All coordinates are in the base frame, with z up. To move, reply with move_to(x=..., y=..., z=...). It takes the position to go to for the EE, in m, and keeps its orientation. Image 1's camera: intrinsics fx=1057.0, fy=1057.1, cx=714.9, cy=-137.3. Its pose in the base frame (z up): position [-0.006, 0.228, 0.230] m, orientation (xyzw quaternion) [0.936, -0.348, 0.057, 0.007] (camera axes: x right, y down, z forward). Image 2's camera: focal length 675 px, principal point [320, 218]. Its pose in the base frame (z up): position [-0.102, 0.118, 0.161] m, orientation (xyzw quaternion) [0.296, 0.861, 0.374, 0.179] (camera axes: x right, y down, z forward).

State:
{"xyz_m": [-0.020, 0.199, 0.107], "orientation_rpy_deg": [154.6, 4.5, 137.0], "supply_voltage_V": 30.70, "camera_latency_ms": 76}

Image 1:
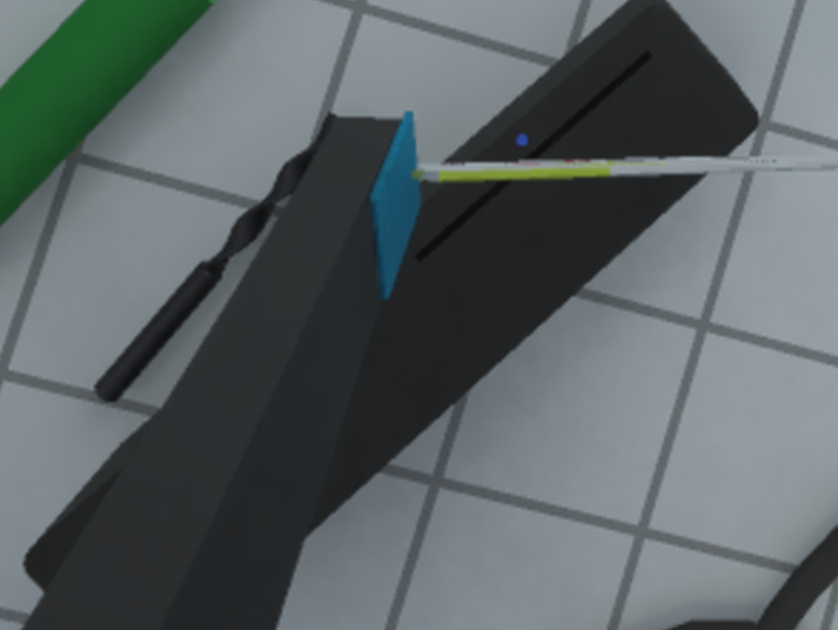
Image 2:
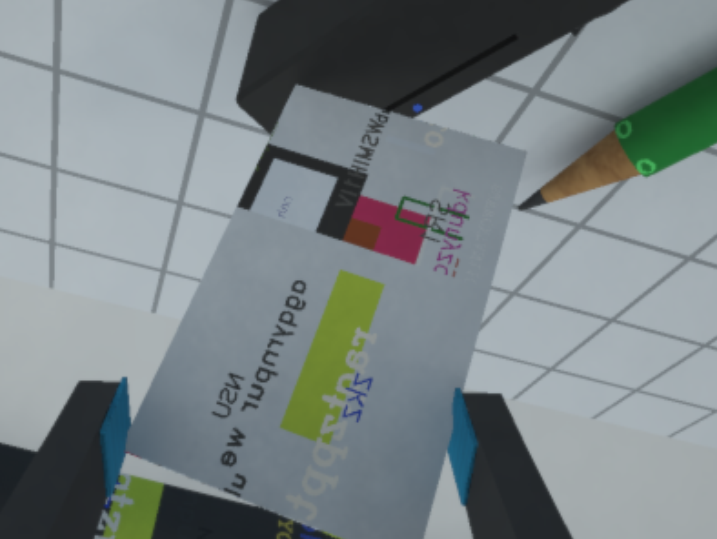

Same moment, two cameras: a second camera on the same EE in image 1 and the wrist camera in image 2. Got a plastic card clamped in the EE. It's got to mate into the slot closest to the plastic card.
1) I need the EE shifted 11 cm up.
move_to(x=-0.020, y=0.199, z=0.217)
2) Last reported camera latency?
76 ms
